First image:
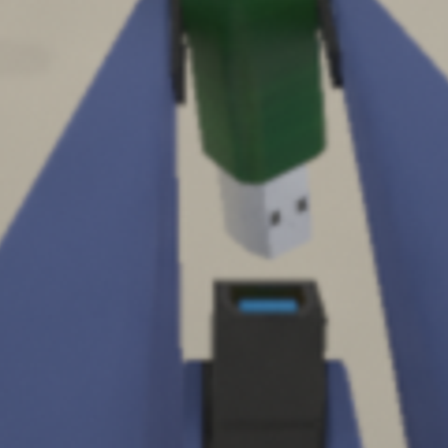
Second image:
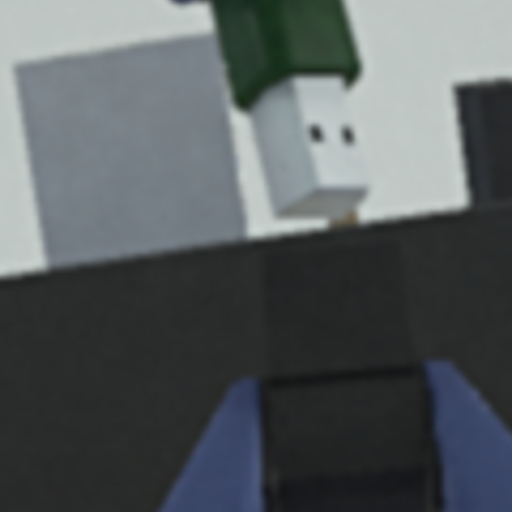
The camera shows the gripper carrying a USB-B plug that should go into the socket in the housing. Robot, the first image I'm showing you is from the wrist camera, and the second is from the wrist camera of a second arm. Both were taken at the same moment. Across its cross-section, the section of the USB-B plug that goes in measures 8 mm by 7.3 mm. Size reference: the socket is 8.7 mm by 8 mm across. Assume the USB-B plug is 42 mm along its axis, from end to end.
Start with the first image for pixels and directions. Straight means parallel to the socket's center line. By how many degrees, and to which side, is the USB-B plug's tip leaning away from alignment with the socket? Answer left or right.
6 degrees, right

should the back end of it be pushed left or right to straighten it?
right

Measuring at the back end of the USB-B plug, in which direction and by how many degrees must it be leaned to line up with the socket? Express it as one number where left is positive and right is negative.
-6°

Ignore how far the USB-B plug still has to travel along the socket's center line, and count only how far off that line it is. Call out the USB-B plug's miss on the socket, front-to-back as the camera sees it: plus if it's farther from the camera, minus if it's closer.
-1.1 mm

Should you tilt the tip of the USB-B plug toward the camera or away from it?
toward

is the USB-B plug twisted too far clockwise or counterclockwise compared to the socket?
counterclockwise
